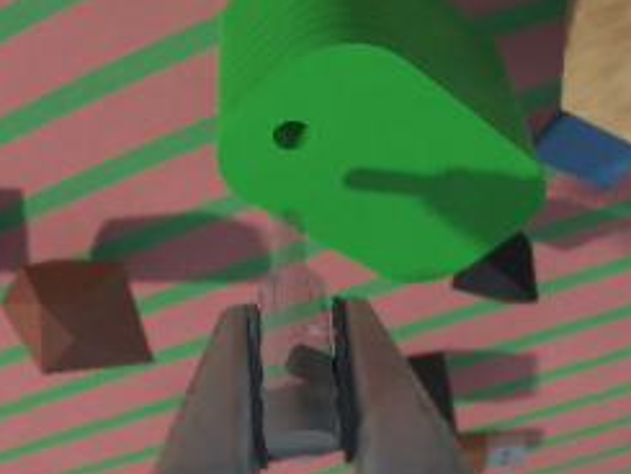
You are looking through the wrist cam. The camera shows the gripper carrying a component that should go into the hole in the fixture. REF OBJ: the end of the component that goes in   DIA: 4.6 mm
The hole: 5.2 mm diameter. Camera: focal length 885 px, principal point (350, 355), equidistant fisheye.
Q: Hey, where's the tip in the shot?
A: (286, 219)

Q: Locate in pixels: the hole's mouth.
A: (292, 136)

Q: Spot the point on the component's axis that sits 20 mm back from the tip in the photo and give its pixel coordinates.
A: (295, 345)

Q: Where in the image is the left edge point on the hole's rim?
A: (273, 137)

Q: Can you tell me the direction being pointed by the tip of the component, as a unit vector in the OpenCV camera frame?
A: [-0.09, -0.85, 0.52]

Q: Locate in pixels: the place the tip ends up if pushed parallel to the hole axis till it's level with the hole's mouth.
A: (283, 175)

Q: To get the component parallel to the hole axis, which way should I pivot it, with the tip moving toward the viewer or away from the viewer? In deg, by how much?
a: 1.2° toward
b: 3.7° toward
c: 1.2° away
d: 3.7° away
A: d

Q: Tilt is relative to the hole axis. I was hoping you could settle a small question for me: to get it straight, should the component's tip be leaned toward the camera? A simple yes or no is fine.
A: No

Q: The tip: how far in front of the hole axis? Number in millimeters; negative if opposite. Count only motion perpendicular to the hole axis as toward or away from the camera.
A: -7

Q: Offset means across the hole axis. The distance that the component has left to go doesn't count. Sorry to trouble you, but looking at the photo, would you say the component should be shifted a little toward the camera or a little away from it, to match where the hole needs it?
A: toward
